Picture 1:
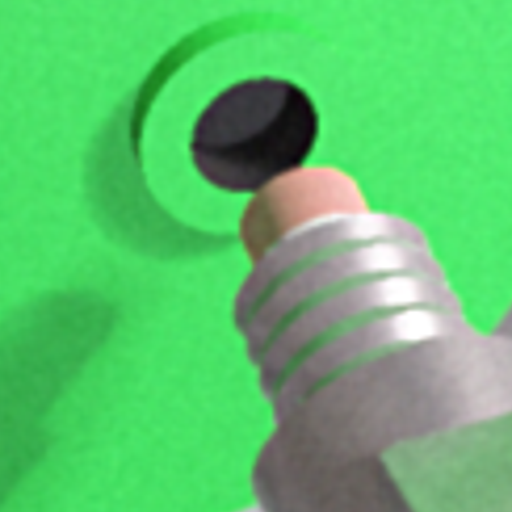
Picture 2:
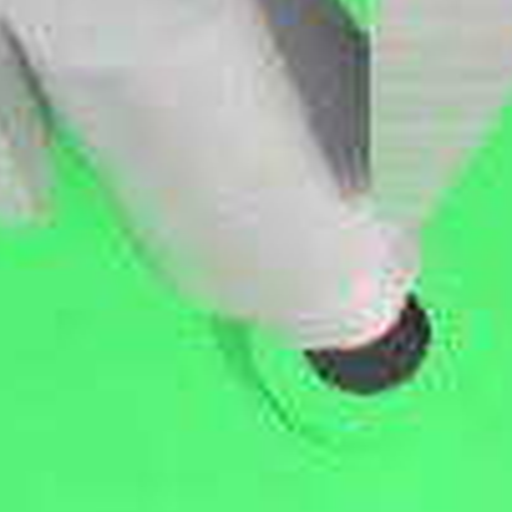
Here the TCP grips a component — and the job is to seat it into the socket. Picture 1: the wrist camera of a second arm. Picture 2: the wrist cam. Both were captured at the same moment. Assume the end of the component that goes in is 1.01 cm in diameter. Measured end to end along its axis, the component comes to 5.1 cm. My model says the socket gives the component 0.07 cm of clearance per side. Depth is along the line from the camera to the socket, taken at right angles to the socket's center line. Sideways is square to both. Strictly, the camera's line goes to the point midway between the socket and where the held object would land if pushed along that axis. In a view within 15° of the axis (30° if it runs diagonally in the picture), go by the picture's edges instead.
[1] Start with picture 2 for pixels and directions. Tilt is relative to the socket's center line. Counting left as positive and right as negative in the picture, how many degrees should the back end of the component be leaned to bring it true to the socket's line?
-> -13°

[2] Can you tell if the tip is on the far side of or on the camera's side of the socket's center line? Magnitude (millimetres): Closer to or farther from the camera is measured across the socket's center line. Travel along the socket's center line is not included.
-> 0 mm

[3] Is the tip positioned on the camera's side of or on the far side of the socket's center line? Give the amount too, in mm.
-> 0 mm

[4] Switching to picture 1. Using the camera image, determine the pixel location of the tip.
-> (296, 210)

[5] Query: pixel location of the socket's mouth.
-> (255, 136)

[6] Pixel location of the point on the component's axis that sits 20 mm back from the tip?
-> (389, 409)

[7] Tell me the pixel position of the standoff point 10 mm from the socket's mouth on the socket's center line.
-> (293, 200)

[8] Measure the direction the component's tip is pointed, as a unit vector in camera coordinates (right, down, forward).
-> [-0.33, -0.68, 0.65]

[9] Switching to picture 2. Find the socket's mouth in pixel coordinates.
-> (364, 333)

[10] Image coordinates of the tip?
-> (347, 293)

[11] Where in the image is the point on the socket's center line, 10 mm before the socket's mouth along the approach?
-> (363, 286)

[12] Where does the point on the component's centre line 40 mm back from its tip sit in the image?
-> (188, 44)

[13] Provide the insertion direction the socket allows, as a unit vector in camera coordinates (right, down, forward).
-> [0.00, 0.32, 0.95]

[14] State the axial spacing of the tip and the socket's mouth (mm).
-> 10 mm

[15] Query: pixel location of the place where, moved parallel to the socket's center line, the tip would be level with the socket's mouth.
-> (349, 338)

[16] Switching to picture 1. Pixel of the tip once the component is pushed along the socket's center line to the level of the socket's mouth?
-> (260, 149)
